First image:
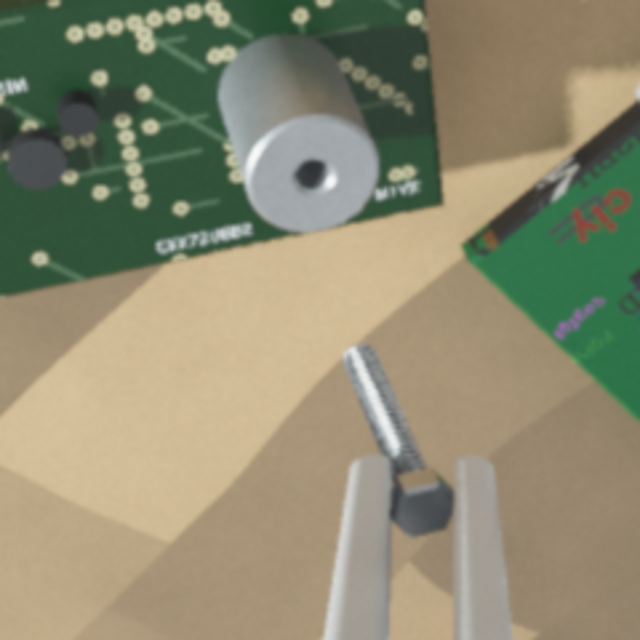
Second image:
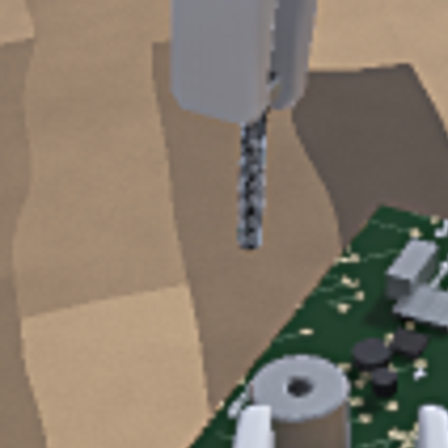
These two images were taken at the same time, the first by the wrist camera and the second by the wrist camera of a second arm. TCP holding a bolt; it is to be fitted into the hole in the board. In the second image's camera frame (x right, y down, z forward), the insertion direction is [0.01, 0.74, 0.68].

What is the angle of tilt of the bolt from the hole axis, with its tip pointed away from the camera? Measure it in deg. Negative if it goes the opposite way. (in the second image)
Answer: 4
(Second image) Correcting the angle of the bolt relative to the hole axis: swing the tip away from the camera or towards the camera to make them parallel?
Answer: Towards
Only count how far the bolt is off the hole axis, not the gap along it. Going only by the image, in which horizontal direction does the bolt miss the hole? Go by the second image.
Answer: Leftward
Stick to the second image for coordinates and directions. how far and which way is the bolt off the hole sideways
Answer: 4.6 mm left
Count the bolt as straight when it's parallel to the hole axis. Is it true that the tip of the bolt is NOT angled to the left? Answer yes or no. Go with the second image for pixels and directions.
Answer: no
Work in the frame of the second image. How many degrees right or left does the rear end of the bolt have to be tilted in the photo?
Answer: 5° left.
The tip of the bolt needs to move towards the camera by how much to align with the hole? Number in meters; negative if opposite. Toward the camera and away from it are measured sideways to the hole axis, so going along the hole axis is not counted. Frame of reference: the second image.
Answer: 0.0036
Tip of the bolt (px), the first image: [359, 357]
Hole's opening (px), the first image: [313, 177]
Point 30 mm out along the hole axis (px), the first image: [387, 373]
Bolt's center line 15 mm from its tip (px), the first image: [399, 451]
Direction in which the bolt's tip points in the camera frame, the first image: [-0.27, -0.54, 0.80]
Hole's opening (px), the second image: [298, 385]
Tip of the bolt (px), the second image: [249, 243]
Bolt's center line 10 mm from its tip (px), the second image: [251, 176]
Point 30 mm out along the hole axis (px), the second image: [285, 187]
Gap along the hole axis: 0.0200 m
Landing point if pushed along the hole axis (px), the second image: [261, 370]
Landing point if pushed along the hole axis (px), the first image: [314, 230]
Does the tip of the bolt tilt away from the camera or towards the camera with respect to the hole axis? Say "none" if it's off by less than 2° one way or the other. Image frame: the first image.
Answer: Away
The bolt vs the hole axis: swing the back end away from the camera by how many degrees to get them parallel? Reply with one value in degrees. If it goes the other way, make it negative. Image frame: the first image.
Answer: 7
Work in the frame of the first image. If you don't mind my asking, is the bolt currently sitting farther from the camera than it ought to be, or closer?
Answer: farther
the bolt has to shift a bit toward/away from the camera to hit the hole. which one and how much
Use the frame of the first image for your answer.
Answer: toward, 5.6 mm
